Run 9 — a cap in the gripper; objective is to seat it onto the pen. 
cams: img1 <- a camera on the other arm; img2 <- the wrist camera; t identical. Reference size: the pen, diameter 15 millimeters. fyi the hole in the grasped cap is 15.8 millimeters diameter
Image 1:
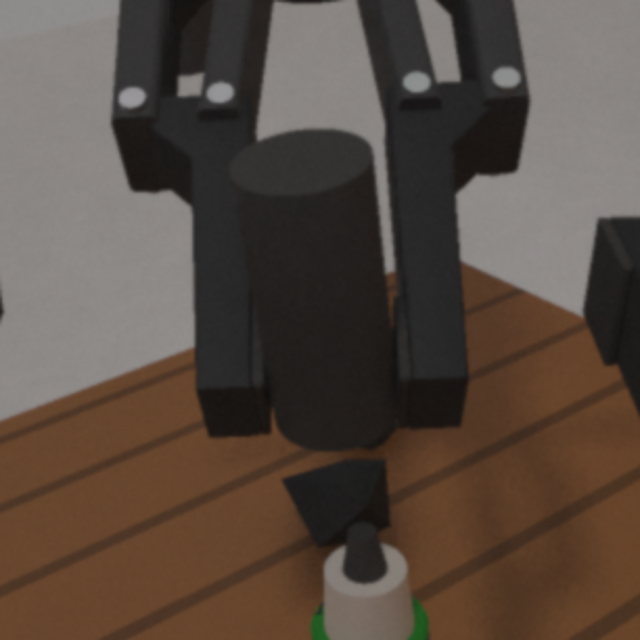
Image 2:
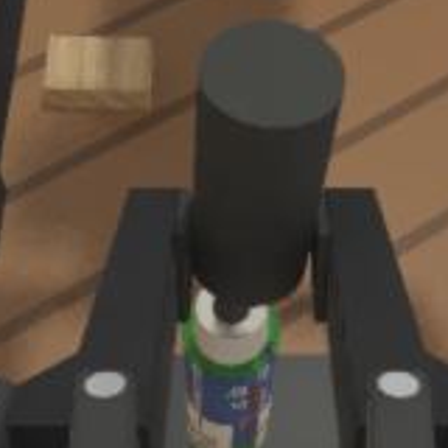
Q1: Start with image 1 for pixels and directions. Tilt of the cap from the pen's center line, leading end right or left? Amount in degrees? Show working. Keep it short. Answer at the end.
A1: Leading end at (336, 410)
30 mm back along its center line: (313, 245)
If it were straight, that would be at (321, 233)
The difference has a component of 9.3 px left
At about 7.08 px/mm, that's 9.3 / 7.08 = 1.3 mm
Its top leans asin(1.3 / 30) = 2° that way, so its leading end points right
=> right, 2°
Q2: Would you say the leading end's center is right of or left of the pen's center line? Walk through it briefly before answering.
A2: Leading end at (336, 410), pen at (362, 531)
Gap along the axis ≈ 20.3 mm
Pushed straight on, it lands at (345, 516)
Its miss has a component of 15.3 px left
Scale that way ≈ 6.22 px/mm
Offset = 15.3 / 6.22 = 2.5 mm
=> left
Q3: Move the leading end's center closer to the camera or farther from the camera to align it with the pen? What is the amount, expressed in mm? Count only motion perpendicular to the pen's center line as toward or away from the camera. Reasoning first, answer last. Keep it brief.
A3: Image 1: leading end at (336, 410), pen at (362, 531)
Image 2: leading end at (248, 258), pen at (232, 289)
Let g be the gap along the axis, d the offset away from image 1's camera, and s the offset to the right in image 1
s ≈ -2.5 mm
In image 1 it looks 18.3 mm out along the axis: 0.78 g + 0.62 d + 0.01 s = 18.3
In image 2 it looks 5.2 mm out along the axis: 0.43 g - 0.9 d - 0.03 s = 5.2
Solving: g = 20.3 mm, d = 4.0 mm
=> closer, 4.0 mm
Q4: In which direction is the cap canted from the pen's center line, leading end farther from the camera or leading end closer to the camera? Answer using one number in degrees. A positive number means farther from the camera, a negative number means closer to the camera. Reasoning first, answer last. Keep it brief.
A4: If it were straight, the cap would be seen about 58° from end-on
It's seen about 51° from end-on
Its top leans 58 - 51 = 7° closer to the camera, so its leading end points farther from the camera
=> 7
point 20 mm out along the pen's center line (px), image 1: (354, 425)
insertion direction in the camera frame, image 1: [0.09, 0.89, 0.44]
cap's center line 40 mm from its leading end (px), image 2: (269, 89)
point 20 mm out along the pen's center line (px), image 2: (233, 238)
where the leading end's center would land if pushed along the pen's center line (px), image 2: (245, 309)
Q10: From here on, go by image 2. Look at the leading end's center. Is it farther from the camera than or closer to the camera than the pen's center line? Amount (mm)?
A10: closer, 3.8 mm
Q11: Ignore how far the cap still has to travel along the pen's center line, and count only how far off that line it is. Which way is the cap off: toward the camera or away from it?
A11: Toward the camera, 3.8 mm.
